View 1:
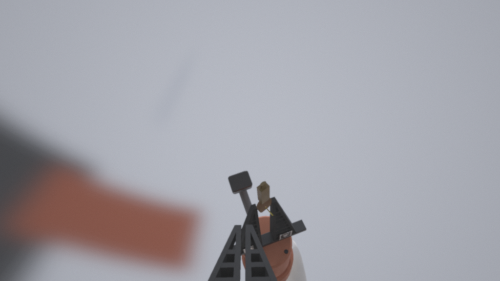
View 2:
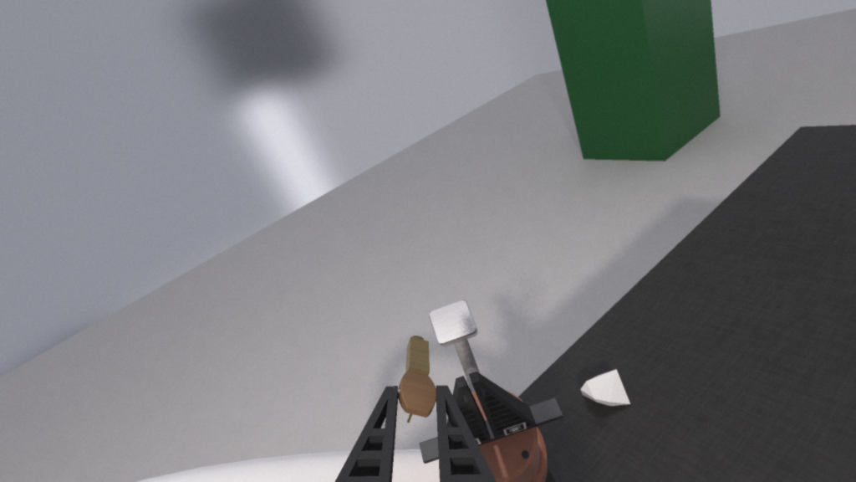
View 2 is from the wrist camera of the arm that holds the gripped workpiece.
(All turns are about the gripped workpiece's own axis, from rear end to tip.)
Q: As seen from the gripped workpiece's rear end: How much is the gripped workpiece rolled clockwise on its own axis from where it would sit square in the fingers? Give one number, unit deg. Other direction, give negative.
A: 18
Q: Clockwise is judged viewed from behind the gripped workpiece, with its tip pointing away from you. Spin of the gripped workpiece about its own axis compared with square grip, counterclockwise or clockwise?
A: clockwise
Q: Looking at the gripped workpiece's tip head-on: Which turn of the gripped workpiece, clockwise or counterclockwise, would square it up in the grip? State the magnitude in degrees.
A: clockwise, 18 degrees
